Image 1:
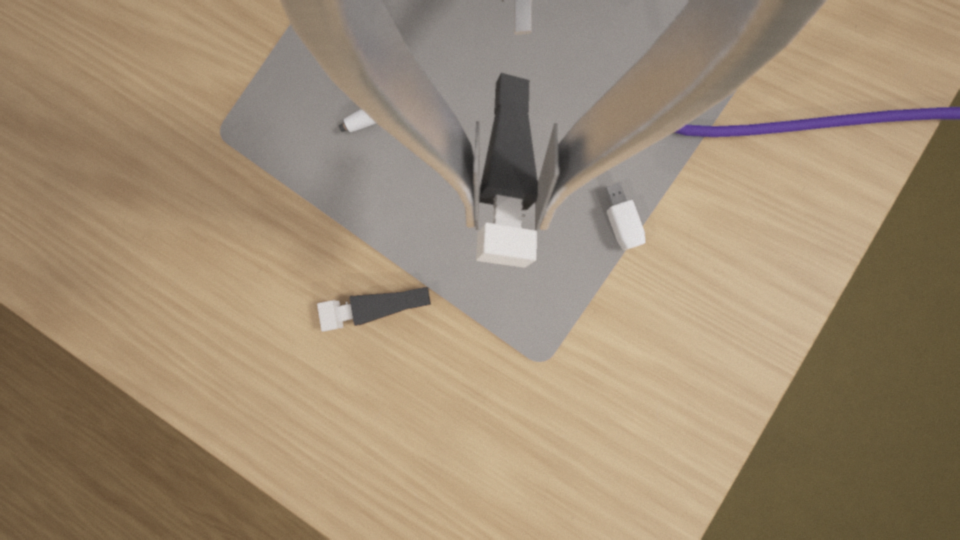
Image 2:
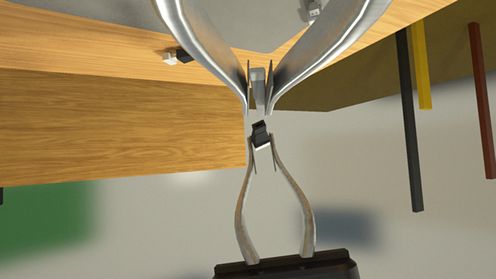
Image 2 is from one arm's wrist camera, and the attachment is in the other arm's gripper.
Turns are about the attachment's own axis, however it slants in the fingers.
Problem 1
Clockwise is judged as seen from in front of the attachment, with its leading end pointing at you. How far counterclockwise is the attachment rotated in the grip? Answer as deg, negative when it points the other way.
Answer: 16.7
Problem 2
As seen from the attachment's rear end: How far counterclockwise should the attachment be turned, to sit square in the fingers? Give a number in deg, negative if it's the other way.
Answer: 16.7
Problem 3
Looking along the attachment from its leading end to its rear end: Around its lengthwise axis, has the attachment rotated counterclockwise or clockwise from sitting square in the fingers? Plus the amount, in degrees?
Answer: counterclockwise, 16.7°
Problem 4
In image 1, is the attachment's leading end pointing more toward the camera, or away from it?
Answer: away
